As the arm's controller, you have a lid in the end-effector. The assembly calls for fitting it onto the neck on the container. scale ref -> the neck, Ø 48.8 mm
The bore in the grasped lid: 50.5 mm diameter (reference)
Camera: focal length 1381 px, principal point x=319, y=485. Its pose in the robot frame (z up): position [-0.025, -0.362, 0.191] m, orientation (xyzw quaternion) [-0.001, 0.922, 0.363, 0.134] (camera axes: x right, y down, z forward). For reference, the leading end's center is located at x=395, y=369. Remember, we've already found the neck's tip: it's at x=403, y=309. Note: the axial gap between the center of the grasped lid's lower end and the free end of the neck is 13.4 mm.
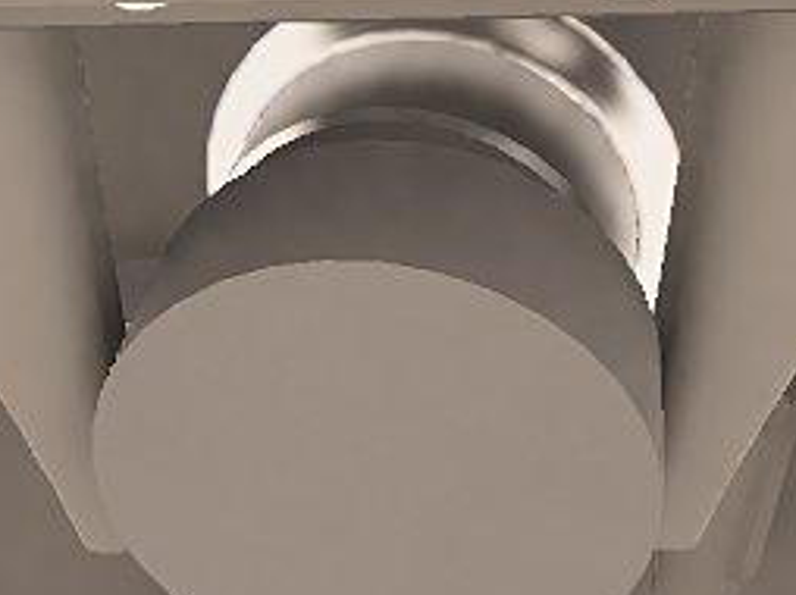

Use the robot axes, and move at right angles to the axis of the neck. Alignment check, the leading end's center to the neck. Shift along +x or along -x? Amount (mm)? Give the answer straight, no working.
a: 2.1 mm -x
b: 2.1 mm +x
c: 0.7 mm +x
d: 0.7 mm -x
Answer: b

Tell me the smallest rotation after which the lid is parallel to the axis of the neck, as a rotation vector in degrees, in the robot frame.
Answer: [0, 5, 0]

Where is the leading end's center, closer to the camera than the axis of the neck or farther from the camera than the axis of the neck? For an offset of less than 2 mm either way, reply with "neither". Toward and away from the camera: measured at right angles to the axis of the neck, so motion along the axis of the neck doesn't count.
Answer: closer

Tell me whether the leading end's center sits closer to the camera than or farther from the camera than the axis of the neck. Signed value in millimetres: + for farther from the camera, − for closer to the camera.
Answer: -2.6

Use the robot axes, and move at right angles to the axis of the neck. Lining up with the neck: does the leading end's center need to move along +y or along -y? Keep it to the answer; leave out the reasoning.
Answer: +y

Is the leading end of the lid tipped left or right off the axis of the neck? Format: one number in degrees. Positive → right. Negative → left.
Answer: -5

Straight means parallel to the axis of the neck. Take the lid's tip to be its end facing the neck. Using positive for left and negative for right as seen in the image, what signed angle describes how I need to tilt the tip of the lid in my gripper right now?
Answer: -5°

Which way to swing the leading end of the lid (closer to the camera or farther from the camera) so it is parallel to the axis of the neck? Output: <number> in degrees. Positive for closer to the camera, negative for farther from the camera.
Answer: 1

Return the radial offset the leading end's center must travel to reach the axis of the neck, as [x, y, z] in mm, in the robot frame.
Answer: [2.1, 2.0, 0.0]
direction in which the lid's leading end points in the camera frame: [0.17, -0.68, 0.71]
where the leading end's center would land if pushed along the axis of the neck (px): x=420, y=296
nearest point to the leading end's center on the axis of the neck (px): x=377, y=383
